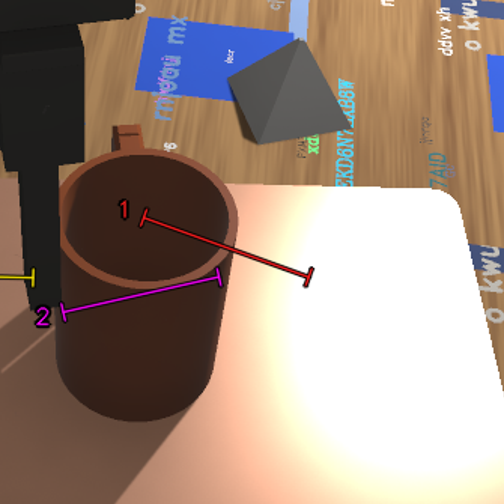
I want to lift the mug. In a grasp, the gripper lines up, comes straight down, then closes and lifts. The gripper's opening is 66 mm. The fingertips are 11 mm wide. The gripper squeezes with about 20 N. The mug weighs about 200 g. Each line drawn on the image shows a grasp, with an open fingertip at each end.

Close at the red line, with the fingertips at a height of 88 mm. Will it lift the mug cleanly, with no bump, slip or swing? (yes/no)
yes
